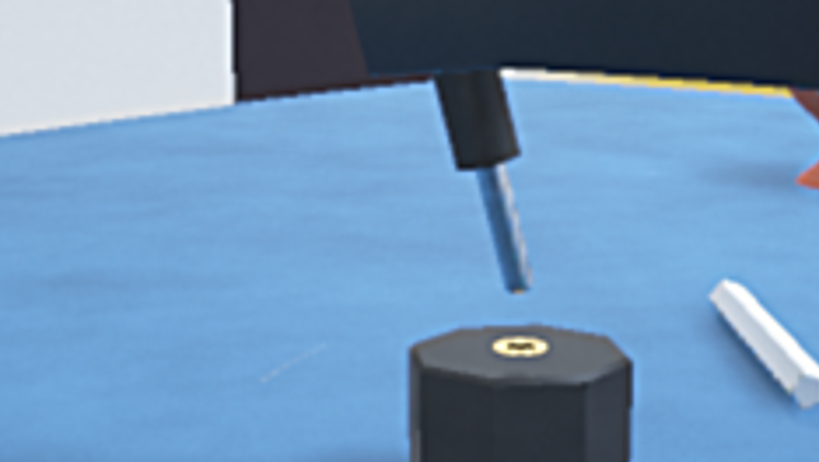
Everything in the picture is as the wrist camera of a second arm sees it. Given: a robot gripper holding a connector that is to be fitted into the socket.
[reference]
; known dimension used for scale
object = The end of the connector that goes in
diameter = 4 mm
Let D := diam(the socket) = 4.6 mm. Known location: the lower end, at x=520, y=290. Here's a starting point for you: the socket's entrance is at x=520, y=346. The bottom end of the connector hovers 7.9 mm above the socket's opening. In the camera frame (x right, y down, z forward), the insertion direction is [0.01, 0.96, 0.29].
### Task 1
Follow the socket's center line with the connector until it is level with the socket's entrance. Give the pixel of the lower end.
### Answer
x=520, y=348
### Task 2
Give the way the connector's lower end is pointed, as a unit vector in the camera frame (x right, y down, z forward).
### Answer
[0.24, 0.90, 0.36]
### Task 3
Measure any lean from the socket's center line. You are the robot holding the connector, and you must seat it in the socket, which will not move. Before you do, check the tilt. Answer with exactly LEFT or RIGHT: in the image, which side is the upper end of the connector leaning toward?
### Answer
LEFT
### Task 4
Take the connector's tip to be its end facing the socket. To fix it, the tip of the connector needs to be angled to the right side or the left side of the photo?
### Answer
It needs to be angled to the left side.
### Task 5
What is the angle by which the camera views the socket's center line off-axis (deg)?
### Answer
75
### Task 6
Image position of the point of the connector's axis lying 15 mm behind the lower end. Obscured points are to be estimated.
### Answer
x=493, y=182
